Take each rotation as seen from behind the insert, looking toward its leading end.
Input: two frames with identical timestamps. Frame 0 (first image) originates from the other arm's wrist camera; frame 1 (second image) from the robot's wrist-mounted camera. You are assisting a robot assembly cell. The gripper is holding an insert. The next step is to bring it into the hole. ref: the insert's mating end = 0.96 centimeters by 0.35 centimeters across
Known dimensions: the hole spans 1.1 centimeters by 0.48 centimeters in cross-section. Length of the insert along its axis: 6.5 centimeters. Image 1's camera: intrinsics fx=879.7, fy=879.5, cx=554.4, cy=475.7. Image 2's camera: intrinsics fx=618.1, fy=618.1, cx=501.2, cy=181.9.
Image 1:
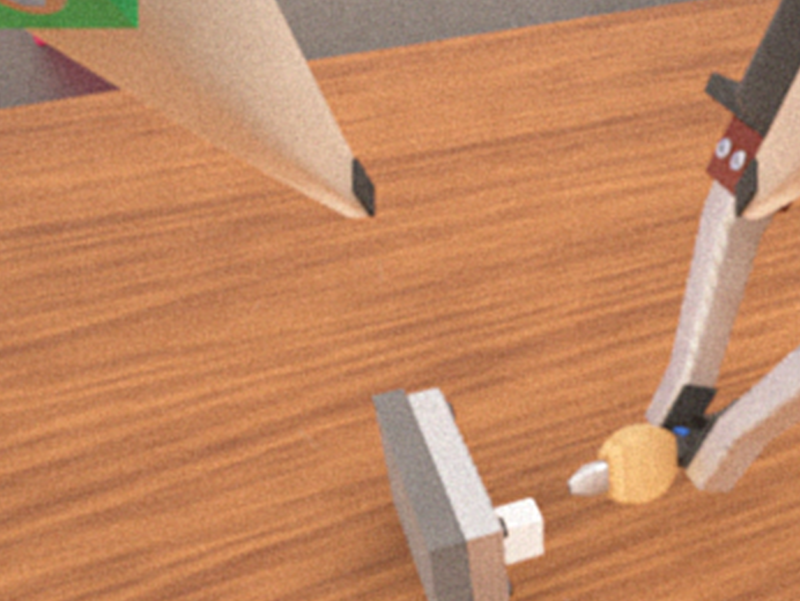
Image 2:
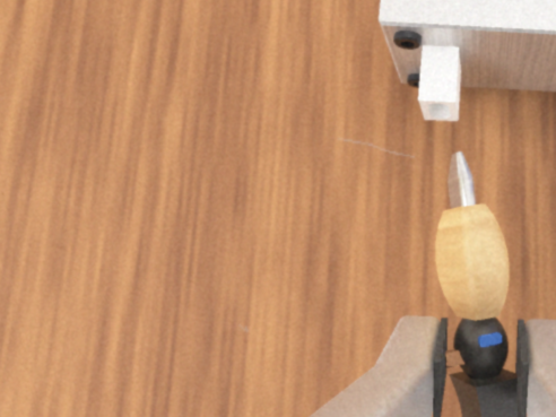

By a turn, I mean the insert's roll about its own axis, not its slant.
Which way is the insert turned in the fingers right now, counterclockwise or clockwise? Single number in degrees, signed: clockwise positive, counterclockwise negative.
22

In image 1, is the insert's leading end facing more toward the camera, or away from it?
Toward

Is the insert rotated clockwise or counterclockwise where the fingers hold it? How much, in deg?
Clockwise, 22°
